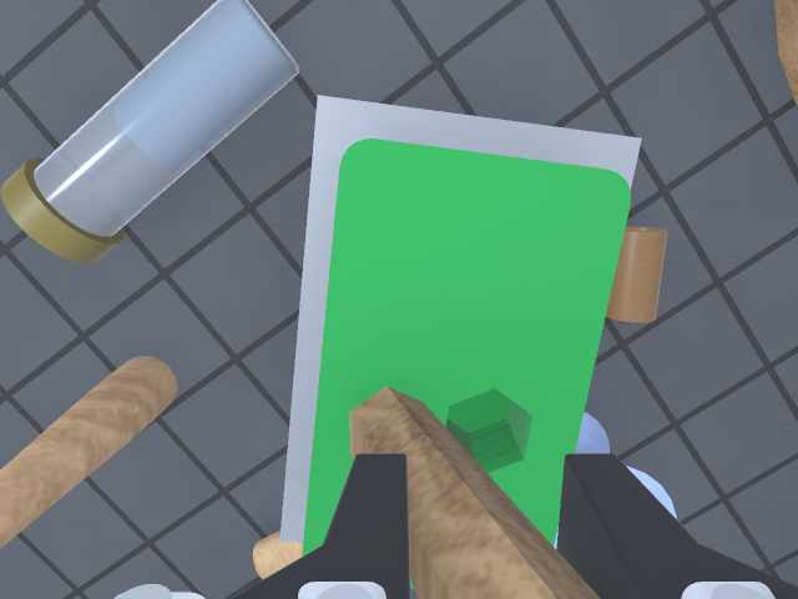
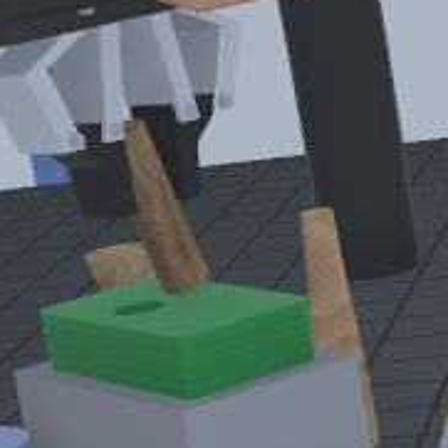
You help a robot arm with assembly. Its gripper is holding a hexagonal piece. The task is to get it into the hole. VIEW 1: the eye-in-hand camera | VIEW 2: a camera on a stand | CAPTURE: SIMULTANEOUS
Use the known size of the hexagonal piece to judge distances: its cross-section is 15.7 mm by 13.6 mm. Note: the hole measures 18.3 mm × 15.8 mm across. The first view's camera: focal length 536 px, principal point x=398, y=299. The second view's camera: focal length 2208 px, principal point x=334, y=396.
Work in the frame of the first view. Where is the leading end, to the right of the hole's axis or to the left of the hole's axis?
Left
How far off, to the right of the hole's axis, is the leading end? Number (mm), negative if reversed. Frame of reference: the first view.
-18.0
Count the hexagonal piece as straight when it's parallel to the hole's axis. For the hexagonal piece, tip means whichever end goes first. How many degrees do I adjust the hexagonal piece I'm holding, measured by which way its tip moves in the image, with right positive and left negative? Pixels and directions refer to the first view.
18°
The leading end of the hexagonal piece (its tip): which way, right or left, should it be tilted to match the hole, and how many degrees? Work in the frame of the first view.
Right, 18°
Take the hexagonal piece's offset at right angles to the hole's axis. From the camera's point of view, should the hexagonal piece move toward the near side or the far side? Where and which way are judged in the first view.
Toward the far side.
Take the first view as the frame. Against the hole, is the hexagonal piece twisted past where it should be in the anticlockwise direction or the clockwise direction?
anticlockwise
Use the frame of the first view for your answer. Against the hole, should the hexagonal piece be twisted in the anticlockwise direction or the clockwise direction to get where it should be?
clockwise
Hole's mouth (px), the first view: x=487, y=433
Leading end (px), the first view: x=387, y=427
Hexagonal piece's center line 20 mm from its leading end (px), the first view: x=426, y=485
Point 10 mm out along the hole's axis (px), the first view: x=496, y=461
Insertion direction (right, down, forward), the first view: [0.00, -0.24, 0.97]
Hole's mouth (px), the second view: x=138, y=308
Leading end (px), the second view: x=186, y=283
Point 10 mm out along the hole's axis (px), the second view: x=132, y=277
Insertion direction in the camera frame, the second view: [0.14, 0.95, 0.26]
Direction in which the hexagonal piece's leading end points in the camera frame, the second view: [0.34, 0.82, 0.46]
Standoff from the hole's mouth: 3.6 mm
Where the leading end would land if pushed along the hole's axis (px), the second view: x=188, y=293
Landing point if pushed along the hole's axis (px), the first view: x=387, y=418
